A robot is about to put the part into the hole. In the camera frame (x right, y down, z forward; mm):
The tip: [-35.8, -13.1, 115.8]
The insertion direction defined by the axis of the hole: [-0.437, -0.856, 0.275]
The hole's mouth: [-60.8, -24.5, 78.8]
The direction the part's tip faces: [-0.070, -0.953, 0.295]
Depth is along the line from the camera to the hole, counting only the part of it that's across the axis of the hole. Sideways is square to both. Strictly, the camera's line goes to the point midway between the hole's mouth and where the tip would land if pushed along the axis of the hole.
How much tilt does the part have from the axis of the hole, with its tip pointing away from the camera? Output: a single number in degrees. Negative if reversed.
-6
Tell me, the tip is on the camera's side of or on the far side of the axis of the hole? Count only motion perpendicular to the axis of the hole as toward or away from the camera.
Far side
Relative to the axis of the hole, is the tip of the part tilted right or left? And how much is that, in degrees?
21° right
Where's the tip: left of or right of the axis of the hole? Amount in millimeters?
31.7 mm right
